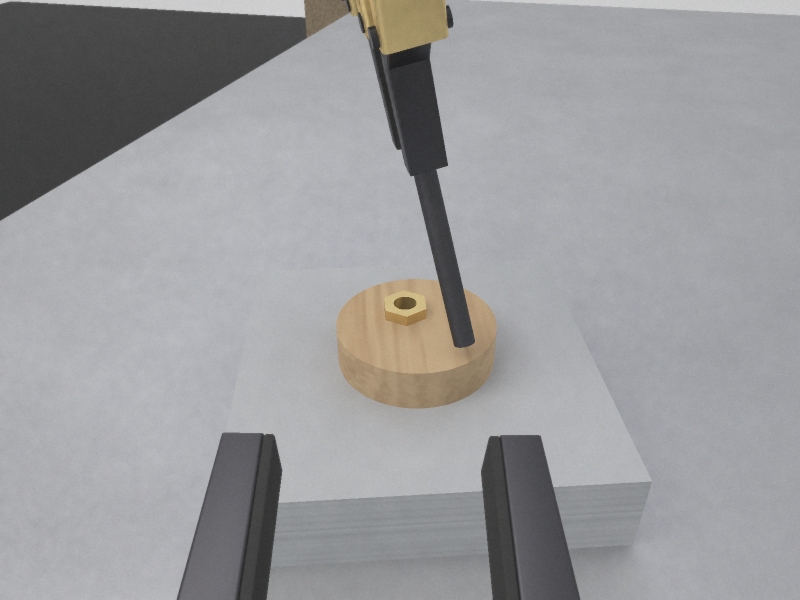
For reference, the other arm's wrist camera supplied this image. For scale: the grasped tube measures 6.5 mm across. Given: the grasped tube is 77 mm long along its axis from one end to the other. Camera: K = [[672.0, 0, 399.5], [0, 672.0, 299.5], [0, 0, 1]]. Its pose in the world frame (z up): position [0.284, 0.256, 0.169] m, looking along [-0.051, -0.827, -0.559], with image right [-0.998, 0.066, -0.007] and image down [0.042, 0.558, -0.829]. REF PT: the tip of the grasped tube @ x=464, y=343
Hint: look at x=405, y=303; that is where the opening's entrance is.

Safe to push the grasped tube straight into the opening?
No. Swing the grasped tube's back end 14° right and 15° toward the camera, pivoting on its tip. Move the grasped tube 18.8 mm left and 22.1 mm away from the camera. Then push it straight in.
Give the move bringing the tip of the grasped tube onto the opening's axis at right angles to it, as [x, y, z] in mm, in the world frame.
[16.0, -24.2, 0.0]
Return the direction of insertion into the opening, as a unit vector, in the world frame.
[0.00, 0.00, -1.00]
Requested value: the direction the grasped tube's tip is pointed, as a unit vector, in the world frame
[-0.21, 0.28, -0.94]
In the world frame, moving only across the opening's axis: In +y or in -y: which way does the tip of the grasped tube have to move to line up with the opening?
-y
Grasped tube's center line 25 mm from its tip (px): x=446, y=264
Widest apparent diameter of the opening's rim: 23 px
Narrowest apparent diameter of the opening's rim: 13 px
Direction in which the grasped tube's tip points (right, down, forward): [0.24, 0.92, 0.30]
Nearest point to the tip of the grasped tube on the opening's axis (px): x=405, y=299
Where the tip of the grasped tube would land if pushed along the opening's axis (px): x=464, y=346
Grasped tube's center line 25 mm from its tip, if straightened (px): x=468, y=271
